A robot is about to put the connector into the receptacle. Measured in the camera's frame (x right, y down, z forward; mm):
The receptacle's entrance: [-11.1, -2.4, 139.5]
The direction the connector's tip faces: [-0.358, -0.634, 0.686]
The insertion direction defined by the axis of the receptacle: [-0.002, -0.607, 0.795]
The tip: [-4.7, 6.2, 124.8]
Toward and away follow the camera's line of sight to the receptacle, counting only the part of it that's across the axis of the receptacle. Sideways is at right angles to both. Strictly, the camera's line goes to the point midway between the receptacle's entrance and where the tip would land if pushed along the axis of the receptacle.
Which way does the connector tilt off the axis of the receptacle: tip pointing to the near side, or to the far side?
near side
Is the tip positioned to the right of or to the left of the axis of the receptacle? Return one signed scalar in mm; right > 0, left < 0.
6.1
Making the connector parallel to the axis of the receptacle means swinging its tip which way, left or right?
right
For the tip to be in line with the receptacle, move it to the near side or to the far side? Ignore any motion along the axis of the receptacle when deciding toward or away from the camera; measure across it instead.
far side
